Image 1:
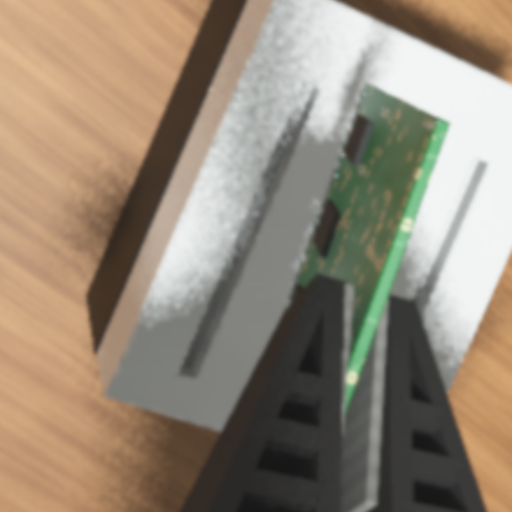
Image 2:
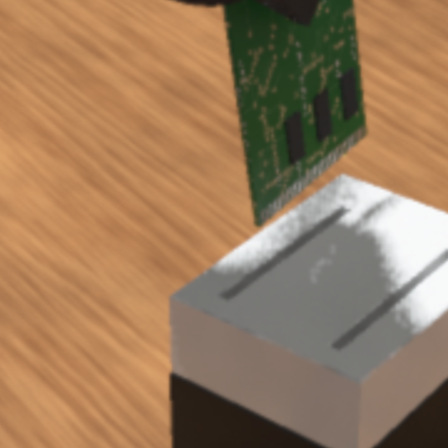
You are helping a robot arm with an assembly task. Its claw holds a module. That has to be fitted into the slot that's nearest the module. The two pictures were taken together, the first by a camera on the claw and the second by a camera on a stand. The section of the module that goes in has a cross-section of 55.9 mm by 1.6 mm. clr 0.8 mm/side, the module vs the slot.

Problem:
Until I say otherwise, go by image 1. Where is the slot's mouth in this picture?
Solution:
[249, 232]
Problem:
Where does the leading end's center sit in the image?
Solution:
[312, 245]
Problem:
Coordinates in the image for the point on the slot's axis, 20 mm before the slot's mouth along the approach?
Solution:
[270, 257]
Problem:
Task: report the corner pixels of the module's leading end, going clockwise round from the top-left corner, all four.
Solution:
[363, 86], [372, 90], [262, 399], [252, 396]
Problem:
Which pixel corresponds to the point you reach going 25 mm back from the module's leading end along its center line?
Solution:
[326, 280]
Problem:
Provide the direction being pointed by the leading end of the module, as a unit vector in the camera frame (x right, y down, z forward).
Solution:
[-0.20, -0.16, 0.97]
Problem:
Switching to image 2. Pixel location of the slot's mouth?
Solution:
[287, 250]
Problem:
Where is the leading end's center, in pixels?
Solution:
[313, 179]
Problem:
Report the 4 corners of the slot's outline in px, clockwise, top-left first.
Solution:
[219, 295], [341, 205], [351, 209], [228, 299]
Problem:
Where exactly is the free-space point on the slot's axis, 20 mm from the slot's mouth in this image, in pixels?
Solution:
[288, 188]
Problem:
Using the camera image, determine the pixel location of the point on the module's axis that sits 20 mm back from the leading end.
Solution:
[305, 112]
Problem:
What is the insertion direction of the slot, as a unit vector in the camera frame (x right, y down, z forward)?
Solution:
[-0.01, 0.83, 0.56]
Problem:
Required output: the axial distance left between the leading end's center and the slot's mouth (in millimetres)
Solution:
22.6
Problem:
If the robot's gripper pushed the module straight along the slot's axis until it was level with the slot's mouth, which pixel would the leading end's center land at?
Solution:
[311, 248]
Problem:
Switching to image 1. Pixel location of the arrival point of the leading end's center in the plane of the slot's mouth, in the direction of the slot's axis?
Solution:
[284, 217]
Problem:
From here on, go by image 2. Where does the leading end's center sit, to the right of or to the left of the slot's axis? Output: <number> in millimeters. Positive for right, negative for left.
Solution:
+6.7
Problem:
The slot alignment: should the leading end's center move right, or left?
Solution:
Left
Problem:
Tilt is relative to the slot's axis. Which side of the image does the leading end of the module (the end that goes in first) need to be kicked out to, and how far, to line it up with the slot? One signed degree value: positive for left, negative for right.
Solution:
8°
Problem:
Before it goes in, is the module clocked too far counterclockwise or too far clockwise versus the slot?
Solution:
counterclockwise
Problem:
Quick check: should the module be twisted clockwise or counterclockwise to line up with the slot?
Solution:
clockwise
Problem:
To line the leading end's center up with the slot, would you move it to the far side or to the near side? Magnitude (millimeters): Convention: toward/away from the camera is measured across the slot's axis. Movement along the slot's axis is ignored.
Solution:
1.0 mm to the near side
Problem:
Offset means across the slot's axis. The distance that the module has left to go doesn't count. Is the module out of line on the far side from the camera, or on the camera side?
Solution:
On the far side from the camera, 1.0 mm.
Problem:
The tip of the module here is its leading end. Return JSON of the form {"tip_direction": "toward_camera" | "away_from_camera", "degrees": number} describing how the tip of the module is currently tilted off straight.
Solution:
{"tip_direction": "toward_camera", "degrees": 3}
